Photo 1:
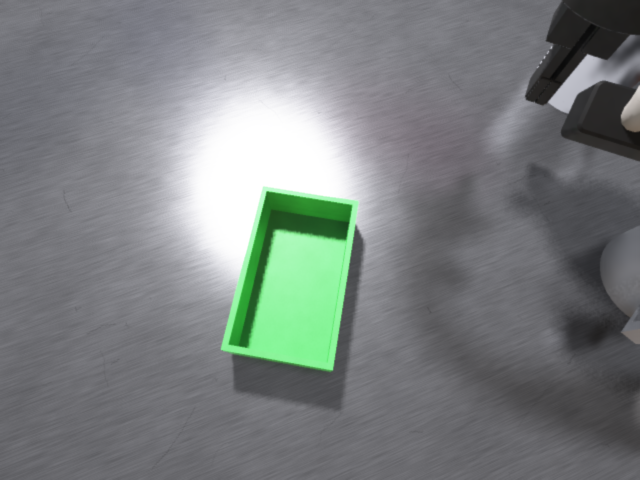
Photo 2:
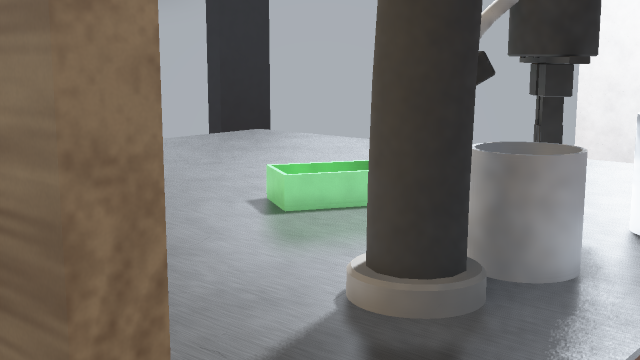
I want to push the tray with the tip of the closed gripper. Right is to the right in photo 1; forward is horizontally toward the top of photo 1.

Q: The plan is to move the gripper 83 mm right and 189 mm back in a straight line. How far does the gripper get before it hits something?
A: About 135 mm
